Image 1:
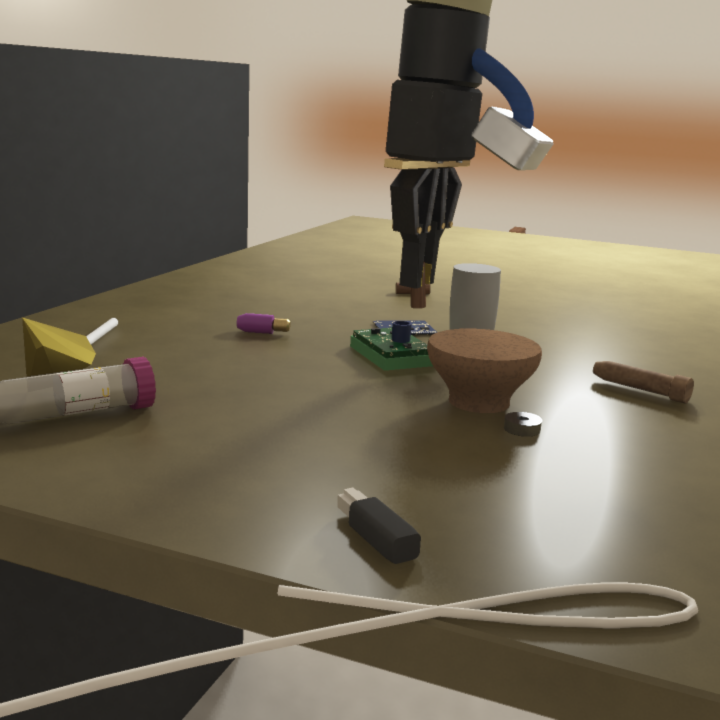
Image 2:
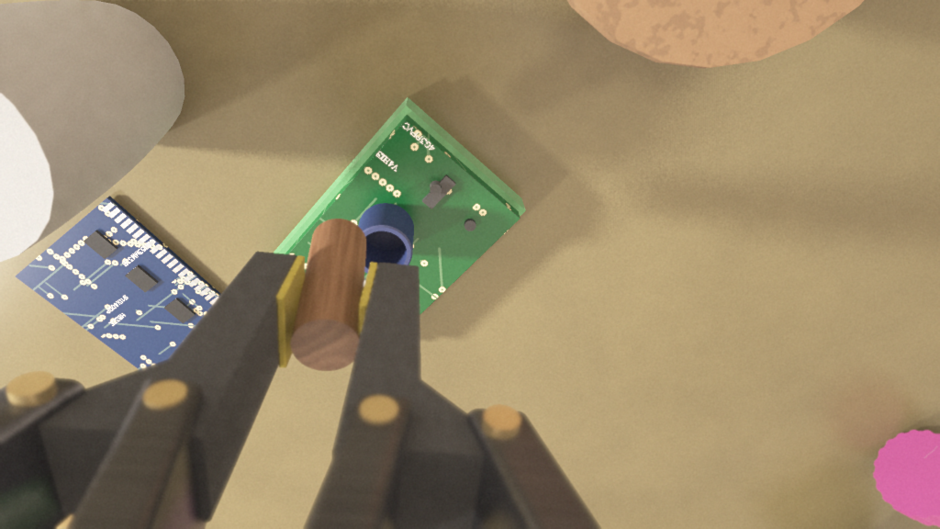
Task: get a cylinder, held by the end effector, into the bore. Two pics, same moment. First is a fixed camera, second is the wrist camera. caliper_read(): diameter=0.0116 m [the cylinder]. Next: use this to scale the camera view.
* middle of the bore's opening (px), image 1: [402, 322]
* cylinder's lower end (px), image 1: [418, 306]
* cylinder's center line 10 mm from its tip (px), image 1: [418, 293]
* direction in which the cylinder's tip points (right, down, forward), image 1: [0.05, 0.95, 0.32]
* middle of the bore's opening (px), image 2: [382, 252]
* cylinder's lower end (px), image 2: [339, 241]
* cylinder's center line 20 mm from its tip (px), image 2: [332, 296]
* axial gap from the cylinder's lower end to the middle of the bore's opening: 12.6 mm
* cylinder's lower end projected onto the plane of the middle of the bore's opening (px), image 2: [346, 217]
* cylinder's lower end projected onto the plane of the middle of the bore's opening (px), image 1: [417, 322]
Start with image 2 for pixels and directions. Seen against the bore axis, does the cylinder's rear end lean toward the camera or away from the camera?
away
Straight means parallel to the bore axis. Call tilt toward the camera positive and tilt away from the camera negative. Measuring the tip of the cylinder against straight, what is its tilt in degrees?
+3°
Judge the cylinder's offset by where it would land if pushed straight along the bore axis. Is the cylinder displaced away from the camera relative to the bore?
No
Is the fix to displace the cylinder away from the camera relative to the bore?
Yes
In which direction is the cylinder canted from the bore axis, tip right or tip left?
left
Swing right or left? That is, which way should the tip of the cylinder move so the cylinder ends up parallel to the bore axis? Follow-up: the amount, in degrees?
right, 5°
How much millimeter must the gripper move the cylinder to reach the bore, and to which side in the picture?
10.1 mm to the right
